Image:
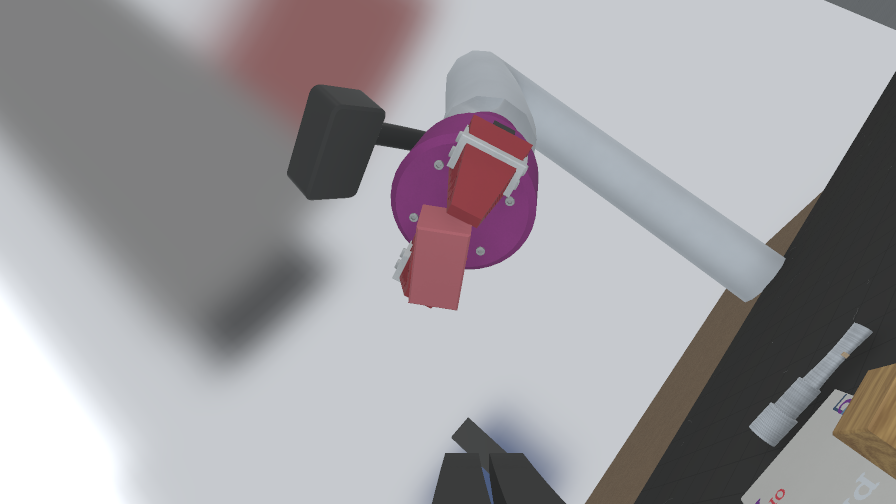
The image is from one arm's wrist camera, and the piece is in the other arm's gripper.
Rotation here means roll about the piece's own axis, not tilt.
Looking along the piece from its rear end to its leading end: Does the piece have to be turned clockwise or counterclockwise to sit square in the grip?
counterclockwise
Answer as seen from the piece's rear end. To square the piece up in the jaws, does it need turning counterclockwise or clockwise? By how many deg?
17° counterclockwise
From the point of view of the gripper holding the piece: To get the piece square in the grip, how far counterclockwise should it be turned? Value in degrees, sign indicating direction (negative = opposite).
17
